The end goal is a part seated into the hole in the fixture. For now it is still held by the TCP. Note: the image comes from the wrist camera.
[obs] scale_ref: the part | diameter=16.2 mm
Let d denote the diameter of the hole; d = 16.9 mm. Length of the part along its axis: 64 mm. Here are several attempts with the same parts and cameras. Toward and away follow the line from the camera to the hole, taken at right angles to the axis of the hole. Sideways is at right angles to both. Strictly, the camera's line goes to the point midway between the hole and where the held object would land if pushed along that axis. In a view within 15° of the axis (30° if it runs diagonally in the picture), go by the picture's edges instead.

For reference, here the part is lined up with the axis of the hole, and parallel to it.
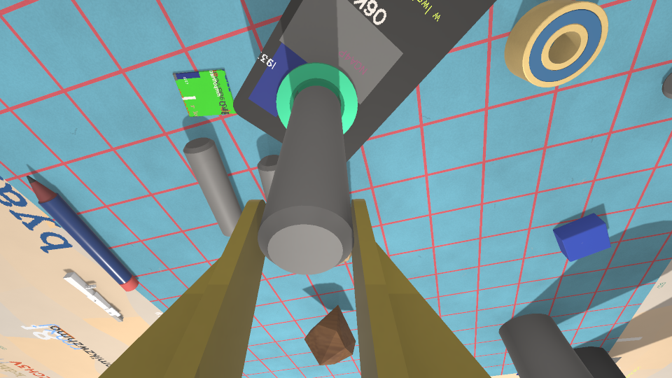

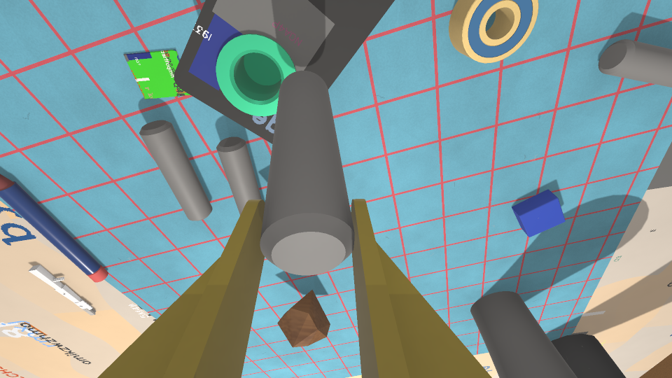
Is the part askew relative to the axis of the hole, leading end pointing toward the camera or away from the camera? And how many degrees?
4.0° toward

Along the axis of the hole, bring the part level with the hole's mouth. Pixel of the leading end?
(304, 82)

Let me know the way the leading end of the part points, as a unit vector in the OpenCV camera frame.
[-0.09, -0.67, 0.74]

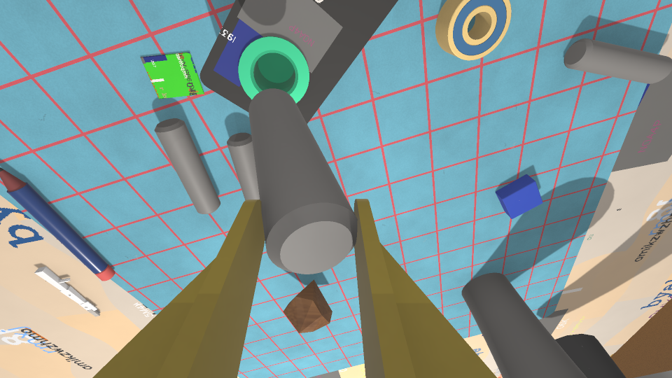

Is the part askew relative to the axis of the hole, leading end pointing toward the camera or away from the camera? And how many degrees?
2.7° away

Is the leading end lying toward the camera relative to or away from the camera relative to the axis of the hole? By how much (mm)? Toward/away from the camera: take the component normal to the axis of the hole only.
4.3 mm away

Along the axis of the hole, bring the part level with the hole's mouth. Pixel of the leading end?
(276, 87)

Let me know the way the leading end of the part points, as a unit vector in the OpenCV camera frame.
[-0.28, -0.57, 0.78]

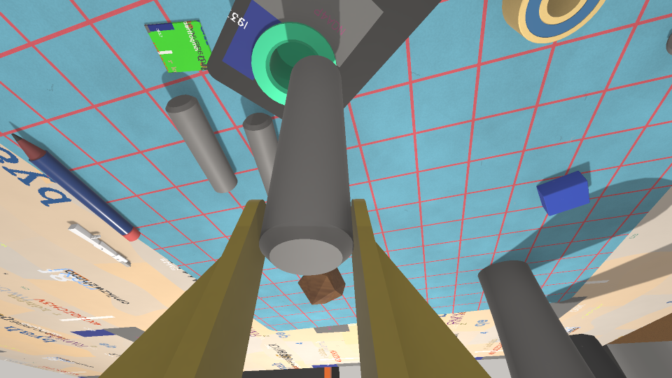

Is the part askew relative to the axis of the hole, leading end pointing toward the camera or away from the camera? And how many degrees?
0.0°

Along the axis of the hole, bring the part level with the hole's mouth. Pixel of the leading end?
(316, 69)

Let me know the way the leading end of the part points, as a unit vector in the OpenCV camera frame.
[-0.01, -0.74, 0.68]
